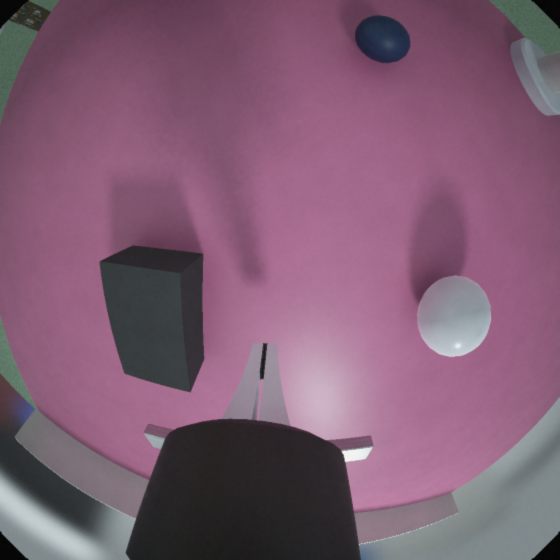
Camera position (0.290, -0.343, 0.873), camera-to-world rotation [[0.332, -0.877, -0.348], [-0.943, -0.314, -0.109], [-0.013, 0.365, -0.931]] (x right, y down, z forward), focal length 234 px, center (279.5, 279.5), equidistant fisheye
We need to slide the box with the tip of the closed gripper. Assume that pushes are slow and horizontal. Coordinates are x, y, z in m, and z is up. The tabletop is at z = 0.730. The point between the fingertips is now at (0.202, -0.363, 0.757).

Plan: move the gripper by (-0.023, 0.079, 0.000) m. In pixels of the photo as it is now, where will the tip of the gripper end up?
(148, 333)

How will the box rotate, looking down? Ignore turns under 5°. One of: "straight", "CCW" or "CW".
CW

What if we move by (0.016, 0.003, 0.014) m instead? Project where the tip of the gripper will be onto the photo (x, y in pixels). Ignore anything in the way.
(266, 338)

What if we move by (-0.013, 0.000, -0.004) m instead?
(260, 357)
